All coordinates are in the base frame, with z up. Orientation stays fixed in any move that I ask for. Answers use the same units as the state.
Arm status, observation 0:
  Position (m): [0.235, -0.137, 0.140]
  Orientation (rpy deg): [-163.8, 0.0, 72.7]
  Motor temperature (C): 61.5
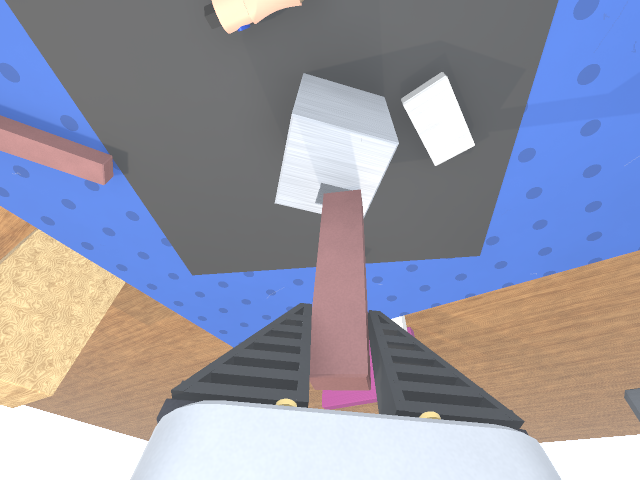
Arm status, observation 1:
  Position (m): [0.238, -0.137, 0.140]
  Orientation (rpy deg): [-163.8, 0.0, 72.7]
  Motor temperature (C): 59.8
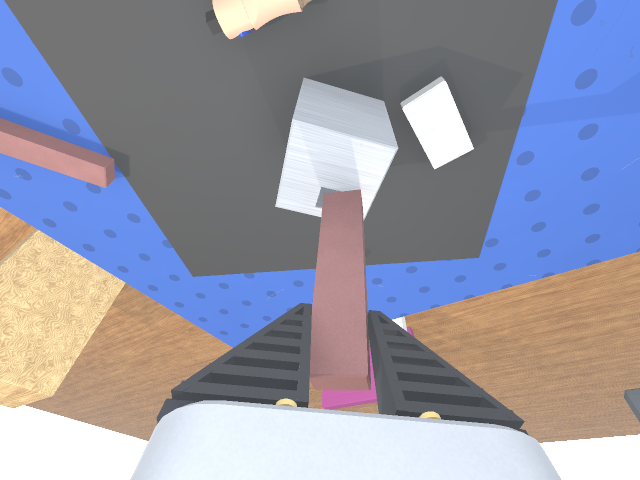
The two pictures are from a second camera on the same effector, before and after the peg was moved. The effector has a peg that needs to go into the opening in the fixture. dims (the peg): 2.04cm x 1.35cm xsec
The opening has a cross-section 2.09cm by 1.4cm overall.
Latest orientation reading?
[-163.8, 0.0, 72.7]
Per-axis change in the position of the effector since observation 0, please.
[0.003, 0.000, 0.000]
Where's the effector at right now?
[0.238, -0.137, 0.140]
